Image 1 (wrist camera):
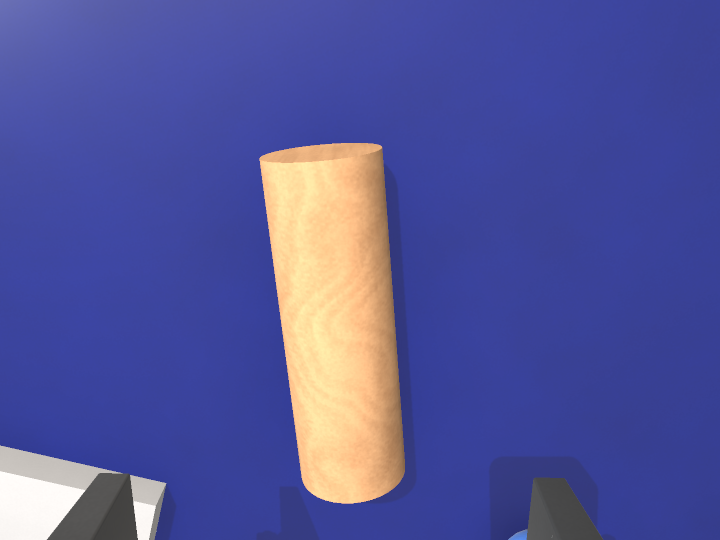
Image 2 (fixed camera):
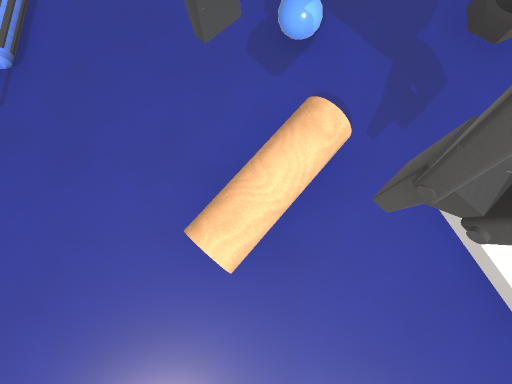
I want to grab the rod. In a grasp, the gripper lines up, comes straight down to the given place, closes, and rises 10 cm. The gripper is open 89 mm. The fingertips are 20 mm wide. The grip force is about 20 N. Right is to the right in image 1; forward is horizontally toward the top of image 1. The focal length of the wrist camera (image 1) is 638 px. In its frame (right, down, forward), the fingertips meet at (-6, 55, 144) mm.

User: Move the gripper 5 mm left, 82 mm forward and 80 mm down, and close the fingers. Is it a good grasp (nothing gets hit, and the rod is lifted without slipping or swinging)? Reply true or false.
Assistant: false

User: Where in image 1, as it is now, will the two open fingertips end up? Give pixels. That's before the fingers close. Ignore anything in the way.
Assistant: (178, 111) and (470, 114)

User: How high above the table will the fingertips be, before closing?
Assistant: 18 mm

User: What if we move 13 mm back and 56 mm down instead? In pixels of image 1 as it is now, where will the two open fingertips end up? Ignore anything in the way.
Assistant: (199, 423) and (481, 426)

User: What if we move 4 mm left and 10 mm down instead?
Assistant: (130, 482) and (500, 486)

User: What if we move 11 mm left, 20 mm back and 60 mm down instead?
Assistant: (169, 438) and (443, 440)
